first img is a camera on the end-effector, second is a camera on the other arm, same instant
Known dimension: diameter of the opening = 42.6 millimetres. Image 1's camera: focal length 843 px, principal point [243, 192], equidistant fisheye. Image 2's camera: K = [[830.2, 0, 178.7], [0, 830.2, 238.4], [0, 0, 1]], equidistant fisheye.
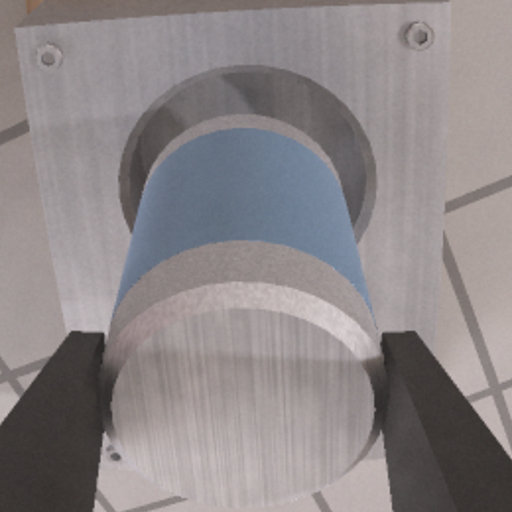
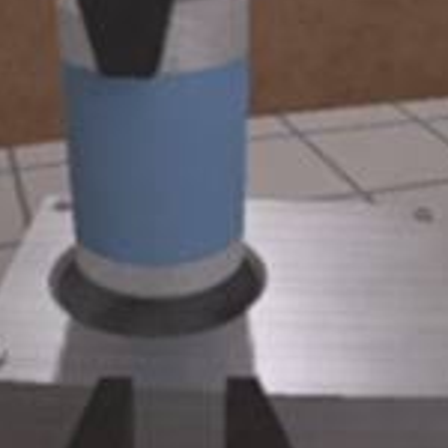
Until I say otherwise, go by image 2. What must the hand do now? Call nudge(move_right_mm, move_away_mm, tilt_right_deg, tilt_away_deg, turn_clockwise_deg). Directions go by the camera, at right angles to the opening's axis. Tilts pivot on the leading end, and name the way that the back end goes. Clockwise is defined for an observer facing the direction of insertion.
nudge(-0.6, 1.0, 0, 0, 0)

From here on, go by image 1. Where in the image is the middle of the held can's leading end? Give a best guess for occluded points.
[243, 204]

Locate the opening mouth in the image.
[247, 189]

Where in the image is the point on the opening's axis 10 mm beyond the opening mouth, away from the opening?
[248, 215]

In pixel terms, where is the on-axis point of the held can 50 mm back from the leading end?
[243, 384]

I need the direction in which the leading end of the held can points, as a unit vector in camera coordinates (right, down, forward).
[0.00, -0.42, 0.91]

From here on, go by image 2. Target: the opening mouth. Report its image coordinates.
[157, 273]

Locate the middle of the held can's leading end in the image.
[159, 258]

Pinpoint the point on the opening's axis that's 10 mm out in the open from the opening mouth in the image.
[156, 231]

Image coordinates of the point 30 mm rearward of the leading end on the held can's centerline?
[155, 121]

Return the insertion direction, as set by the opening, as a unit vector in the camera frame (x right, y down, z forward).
[0.02, 0.87, 0.49]

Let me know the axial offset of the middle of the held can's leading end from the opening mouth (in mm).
4.2 mm

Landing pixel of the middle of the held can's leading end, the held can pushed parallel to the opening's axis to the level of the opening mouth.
[160, 275]

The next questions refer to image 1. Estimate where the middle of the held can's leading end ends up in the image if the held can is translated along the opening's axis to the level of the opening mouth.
[243, 193]
